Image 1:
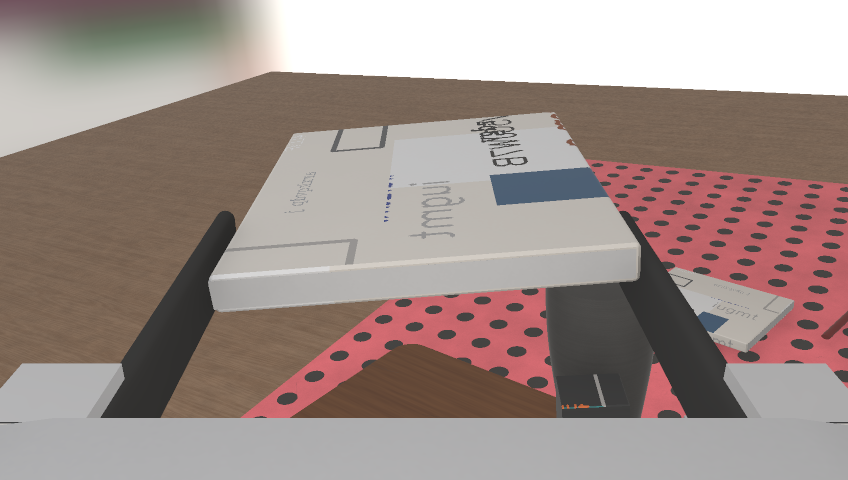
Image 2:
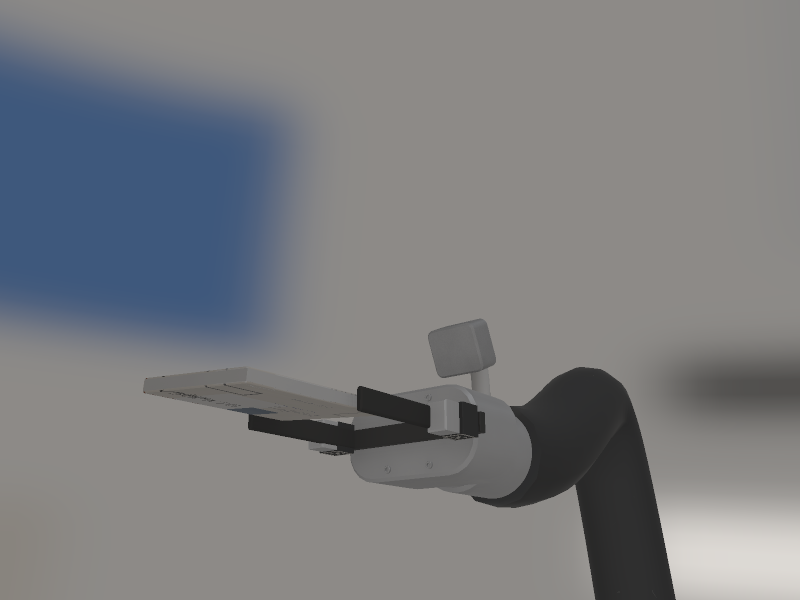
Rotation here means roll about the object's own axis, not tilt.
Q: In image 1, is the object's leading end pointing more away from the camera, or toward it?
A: Away
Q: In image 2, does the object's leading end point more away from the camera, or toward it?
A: Toward
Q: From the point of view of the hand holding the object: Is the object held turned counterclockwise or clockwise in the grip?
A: Counterclockwise
